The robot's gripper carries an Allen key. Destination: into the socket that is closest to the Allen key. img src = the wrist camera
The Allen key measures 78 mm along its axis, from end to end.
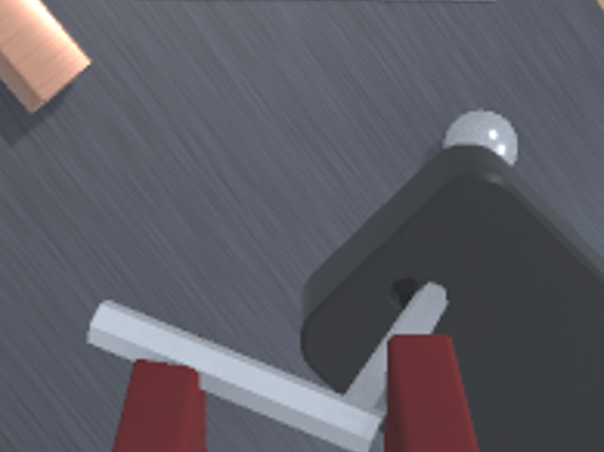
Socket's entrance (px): (406, 293)
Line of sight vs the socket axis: 21°
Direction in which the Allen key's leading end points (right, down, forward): [0.17, -0.17, 0.97]
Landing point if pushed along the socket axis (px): (430, 290)
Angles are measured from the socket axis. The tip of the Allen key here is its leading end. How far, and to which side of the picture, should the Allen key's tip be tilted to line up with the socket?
8° to the left
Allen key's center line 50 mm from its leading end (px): (387, 369)
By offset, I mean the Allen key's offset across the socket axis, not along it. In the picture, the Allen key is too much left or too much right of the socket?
Too much right
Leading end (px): (432, 297)
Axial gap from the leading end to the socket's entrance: 3 mm
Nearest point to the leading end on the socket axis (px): (407, 301)
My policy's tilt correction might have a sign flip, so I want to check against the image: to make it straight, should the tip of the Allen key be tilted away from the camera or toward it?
The tip should be tilted toward the camera.
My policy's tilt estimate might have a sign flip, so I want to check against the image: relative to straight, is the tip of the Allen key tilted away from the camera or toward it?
The tip is tilted away from the camera.
